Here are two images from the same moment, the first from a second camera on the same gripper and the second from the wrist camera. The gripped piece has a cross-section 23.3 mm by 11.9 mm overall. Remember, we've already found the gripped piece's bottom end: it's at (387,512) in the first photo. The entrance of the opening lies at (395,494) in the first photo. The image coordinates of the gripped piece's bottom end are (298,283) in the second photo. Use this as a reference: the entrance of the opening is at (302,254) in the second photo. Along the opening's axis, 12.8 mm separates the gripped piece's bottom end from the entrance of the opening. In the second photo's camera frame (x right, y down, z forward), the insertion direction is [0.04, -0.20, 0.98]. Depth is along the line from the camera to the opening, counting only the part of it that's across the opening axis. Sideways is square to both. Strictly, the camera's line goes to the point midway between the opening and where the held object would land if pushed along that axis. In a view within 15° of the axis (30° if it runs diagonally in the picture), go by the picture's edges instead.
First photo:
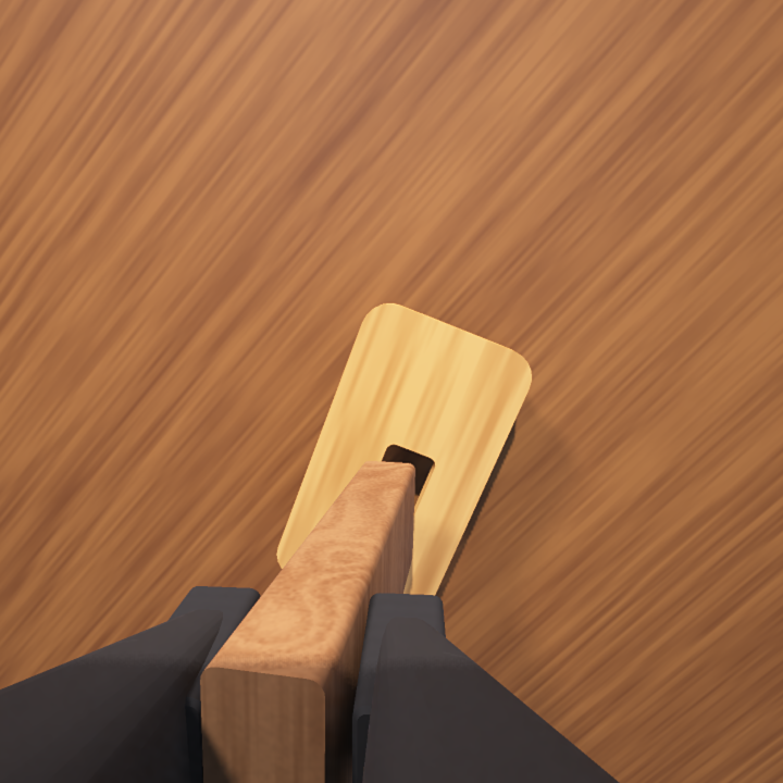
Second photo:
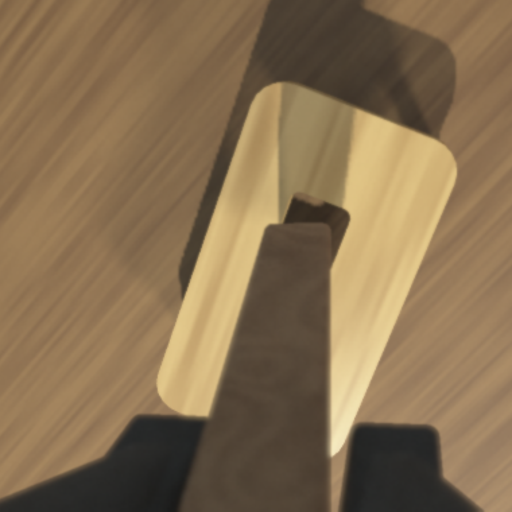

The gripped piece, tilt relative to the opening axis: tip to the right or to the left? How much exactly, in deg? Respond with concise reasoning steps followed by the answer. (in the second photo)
Tip at (298,283)
50 mm back along its center line: (274,483)
If it were straight, that would be at (218,459)
The difference has a component of 61.8 px to the right
At about 9.44 px/mm, that's 61.8 / 9.44 = 6.5 mm
Its tail end leans asin(6.5 / 50) = 7° that way, so its tip points to the left
Final answer: Left, 7 degrees
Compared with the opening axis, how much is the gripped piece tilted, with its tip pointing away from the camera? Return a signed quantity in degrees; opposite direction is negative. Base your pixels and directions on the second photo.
0
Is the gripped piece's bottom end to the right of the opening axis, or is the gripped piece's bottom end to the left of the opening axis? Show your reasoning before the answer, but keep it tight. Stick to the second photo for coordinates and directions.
Tip at (298,283), opening at (302,254)
Gap along the axis ≈ 12.8 mm
Pushed straight in, it lands at (309,260)
Its miss has a component of 7.9 px to the right
Scale that way ≈ 4.93 px/mm
Offset = 7.9 / 4.93 = 1.6 mm
Final answer: Right
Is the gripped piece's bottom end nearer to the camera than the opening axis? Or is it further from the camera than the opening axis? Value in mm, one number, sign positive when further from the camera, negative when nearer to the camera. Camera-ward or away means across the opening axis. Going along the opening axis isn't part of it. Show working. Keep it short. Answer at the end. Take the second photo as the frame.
The second photo: tip at (298,283), opening at (302,254)
The first photo: tip at (387,512), opening at (395,494)
Let g be the gap along the axis, d the offset away from the second photo's camera, and s the offset to the right in the second photo
s ≈ 1.6 mm
In the second photo it looks 5.0 mm out along the axis: 0.36 g + 0.93 d - 0.02 s = 5.0
In the first photo it looks 4.1 mm out along the axis: 0.39 g - 0.86 d - 0.32 s = 4.1
Solving: g = 12.8 mm, d = 0.4 mm
Final answer: +0.4
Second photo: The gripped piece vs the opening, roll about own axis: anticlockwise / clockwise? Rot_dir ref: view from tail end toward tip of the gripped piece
Anticlockwise
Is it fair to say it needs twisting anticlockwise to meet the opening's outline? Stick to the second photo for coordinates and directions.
No
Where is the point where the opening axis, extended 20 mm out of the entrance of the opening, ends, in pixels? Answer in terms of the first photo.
(391,531)
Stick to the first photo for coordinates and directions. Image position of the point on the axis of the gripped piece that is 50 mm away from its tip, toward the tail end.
(323,653)
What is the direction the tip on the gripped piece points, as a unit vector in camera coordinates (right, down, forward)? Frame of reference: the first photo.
[0.15, -0.14, 0.98]
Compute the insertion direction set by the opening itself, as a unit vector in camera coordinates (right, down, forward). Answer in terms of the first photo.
[0.04, -0.20, 0.98]
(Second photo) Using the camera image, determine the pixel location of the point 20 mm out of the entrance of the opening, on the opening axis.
(284,292)
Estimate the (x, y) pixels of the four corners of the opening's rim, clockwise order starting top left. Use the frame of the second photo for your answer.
(293,188), (353,212), (312,317), (253,295)
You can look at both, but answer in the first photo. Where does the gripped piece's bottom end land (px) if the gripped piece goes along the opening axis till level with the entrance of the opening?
(390,490)
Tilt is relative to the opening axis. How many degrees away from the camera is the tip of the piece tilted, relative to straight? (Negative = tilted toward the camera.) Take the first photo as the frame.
3°
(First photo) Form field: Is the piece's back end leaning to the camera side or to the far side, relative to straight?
The back end leans 3° to the camera side.
